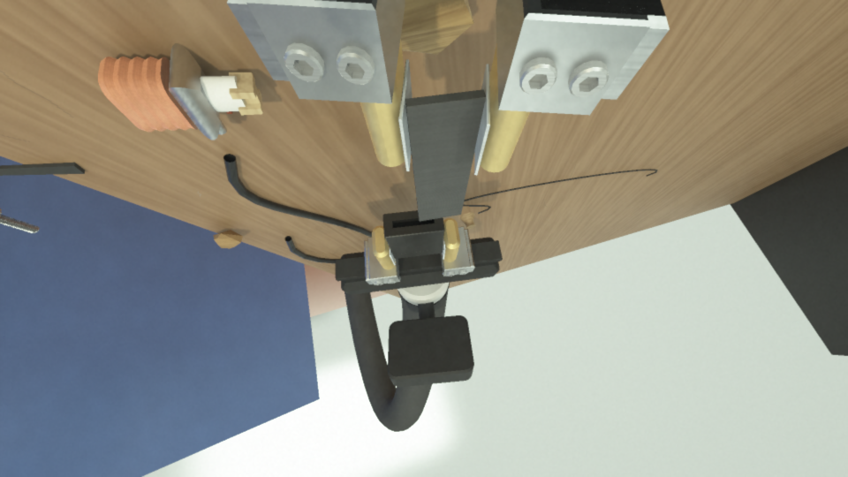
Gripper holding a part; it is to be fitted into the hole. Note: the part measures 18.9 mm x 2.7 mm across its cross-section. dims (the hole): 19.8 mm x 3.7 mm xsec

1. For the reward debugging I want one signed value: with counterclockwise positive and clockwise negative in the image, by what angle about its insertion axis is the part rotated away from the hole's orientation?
3°
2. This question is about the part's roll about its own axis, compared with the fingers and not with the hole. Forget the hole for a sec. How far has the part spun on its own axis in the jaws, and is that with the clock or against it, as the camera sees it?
13 degrees against the clock
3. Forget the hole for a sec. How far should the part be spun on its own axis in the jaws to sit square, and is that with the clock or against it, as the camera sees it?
13 degrees with the clock
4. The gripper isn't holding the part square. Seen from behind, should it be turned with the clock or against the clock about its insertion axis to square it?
It should be turned with the clock.
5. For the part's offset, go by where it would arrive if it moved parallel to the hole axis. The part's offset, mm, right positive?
12.2 mm
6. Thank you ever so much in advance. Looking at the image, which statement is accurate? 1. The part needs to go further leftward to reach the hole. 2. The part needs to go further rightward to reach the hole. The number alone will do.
1
